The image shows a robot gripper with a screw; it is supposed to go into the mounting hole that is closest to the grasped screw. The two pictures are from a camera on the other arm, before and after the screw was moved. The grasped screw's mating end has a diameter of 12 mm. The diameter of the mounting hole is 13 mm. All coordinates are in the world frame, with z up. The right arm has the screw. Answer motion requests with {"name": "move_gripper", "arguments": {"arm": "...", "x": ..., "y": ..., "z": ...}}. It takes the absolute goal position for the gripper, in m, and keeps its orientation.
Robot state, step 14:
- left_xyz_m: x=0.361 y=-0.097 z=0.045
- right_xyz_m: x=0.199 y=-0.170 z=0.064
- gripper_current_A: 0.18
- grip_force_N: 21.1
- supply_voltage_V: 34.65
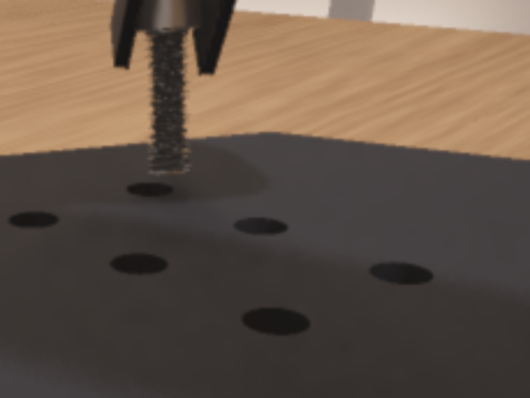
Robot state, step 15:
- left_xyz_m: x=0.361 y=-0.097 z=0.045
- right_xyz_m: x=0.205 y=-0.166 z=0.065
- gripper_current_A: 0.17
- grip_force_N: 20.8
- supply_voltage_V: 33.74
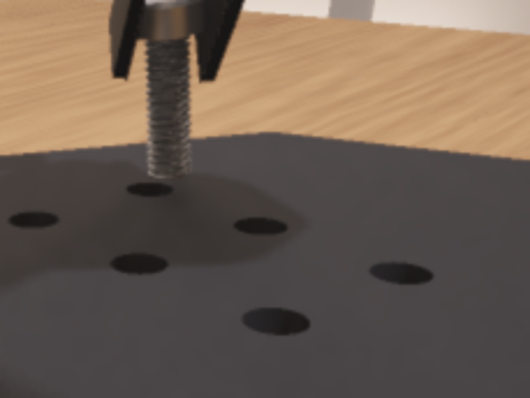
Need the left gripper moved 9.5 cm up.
{"name": "move_gripper", "arguments": {"arm": "left", "x": 0.361, "y": -0.097, "z": 0.140}}
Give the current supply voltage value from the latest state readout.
33.74 V
